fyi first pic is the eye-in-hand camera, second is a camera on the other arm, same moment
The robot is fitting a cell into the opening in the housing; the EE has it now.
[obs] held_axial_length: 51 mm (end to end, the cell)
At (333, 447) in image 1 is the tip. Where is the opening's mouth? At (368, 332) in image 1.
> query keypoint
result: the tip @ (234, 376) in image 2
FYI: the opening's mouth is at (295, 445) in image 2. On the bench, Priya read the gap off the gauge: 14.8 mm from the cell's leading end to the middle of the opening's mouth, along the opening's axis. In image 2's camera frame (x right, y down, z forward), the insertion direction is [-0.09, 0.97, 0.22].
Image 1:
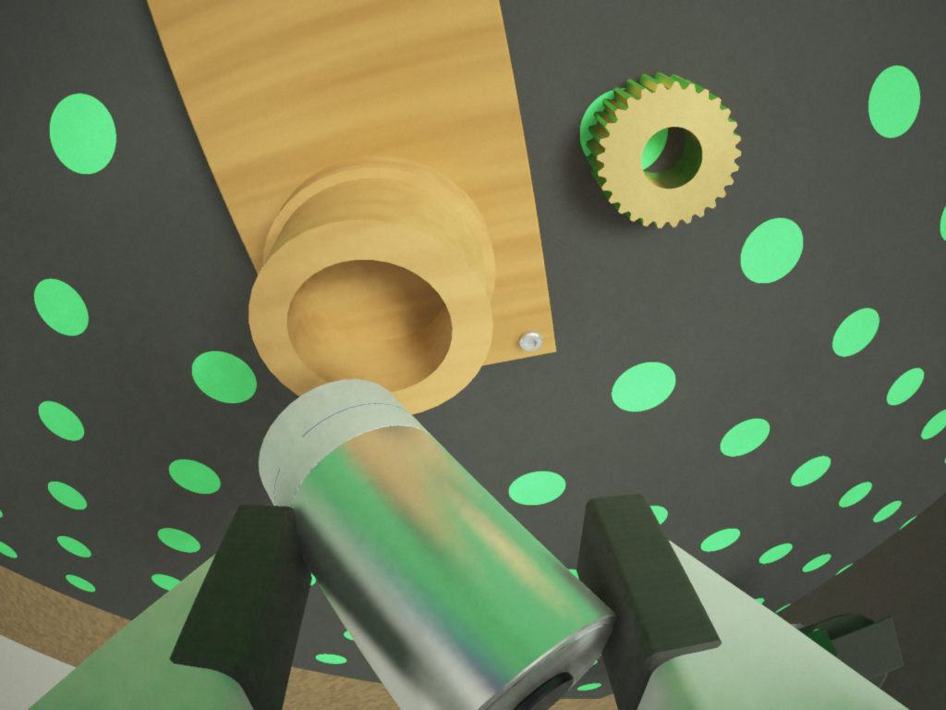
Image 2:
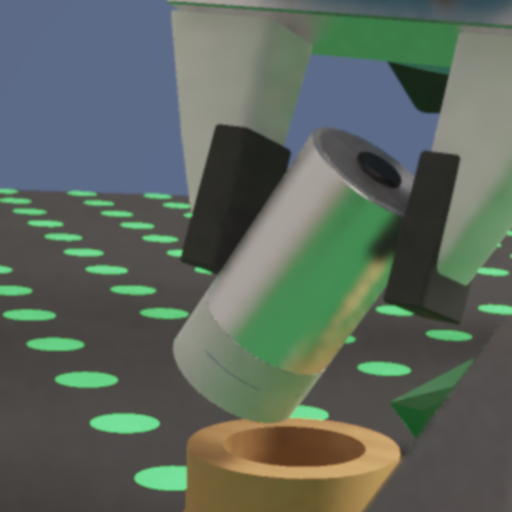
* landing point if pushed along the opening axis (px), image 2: (231, 451)
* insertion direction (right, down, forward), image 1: [-0.06, -0.64, 0.77]
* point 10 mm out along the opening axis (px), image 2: (297, 397)

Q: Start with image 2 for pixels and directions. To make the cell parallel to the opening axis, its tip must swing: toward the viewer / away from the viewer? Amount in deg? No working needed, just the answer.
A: toward, 19°

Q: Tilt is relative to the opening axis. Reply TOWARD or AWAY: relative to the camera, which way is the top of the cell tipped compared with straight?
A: TOWARD
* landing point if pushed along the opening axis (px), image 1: (343, 385)

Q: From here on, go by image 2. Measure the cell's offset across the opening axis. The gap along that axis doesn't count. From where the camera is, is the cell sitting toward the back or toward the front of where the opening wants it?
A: front
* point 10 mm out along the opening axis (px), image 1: (362, 372)
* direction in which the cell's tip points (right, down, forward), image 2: [-0.59, 0.72, 0.37]
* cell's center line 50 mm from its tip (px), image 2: (377, 172)
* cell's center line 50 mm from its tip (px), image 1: (537, 697)

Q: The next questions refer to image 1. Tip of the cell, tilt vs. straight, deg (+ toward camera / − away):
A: -14°

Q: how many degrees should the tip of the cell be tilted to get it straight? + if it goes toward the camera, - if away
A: +14°
